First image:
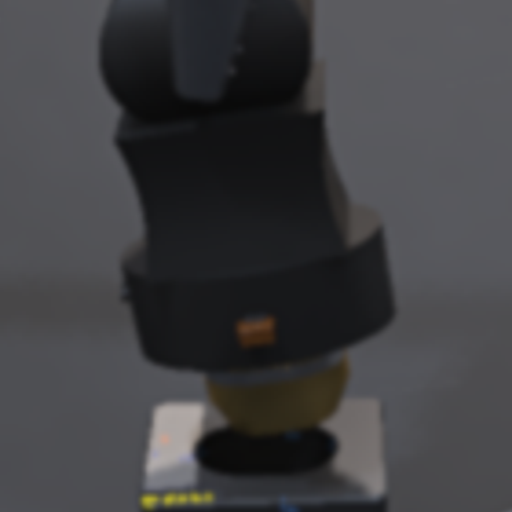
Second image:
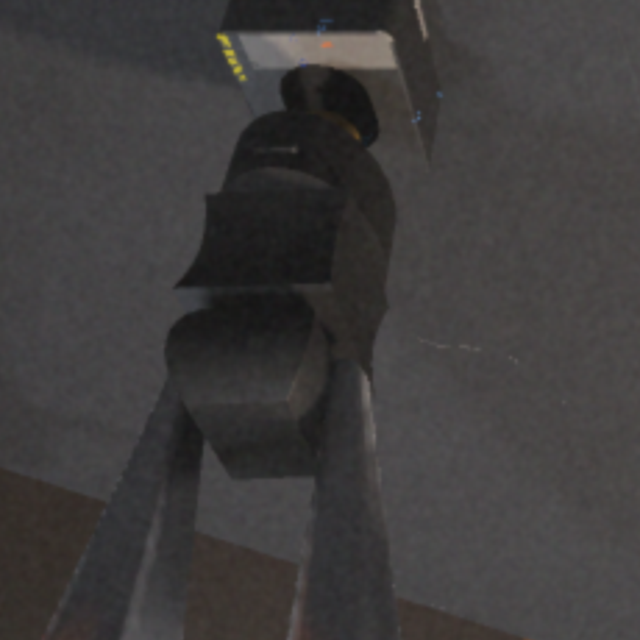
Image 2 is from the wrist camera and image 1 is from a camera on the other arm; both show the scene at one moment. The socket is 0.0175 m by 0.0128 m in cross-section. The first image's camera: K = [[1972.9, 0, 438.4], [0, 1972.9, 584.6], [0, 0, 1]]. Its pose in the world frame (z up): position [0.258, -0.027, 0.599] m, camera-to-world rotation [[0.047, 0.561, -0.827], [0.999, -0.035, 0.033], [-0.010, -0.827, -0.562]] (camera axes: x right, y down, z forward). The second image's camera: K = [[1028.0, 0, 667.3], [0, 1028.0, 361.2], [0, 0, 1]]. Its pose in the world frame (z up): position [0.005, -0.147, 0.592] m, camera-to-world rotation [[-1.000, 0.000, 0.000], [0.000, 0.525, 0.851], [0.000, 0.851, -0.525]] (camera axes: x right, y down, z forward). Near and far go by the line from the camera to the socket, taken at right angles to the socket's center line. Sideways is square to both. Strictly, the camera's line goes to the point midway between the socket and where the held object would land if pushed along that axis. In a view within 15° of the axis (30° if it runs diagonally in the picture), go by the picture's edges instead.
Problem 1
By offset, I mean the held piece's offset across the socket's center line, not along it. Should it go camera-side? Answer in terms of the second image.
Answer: Yes.
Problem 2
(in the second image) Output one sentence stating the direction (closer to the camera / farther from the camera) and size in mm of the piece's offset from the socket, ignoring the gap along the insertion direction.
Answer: The piece is 2.3 mm farther from the camera.
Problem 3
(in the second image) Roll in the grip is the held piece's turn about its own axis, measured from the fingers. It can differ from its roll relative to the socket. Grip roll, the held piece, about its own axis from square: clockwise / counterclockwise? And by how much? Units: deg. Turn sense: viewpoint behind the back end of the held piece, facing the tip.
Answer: 0 degrees
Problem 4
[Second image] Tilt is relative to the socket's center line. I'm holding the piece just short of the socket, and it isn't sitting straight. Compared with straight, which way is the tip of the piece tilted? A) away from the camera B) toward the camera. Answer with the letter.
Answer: A
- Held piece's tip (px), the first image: [284, 413]
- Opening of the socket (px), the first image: [265, 448]
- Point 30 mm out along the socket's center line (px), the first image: [249, 211]
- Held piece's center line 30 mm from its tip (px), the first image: [236, 169]
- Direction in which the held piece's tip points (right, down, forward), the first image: [0.13, 0.84, 0.52]
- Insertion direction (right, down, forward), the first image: [0.01, 0.83, 0.56]
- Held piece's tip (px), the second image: [329, 146]
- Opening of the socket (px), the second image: [330, 110]
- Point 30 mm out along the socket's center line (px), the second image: [290, 276]
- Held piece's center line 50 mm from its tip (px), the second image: [261, 428]
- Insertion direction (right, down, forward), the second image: [0.00, -0.85, 0.52]
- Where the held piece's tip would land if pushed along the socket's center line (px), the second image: [334, 122]
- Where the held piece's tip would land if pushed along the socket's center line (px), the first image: [287, 448]
